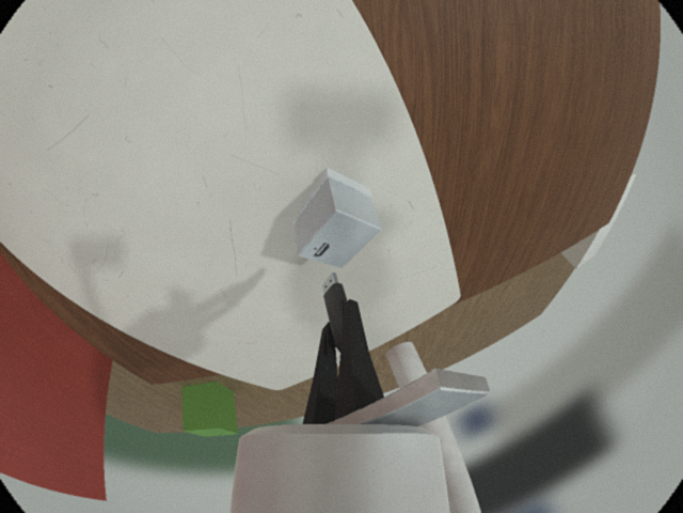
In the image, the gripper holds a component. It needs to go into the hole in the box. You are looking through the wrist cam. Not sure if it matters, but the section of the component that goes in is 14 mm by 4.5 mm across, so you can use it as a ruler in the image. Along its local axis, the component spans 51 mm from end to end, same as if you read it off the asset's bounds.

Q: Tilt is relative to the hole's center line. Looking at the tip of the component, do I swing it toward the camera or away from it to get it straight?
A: Toward
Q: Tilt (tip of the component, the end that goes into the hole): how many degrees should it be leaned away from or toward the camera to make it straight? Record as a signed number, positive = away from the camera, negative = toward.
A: -4°
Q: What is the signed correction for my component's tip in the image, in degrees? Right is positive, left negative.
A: 4°
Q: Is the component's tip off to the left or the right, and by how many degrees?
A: The left, 4°
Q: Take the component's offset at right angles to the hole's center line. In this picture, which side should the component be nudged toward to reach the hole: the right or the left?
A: It should be nudged toward the left.
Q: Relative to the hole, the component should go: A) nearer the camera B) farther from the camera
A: A
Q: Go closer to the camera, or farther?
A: Closer.
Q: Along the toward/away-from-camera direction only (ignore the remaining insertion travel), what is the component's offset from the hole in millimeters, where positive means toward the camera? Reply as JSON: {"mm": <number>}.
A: {"mm": -6.0}
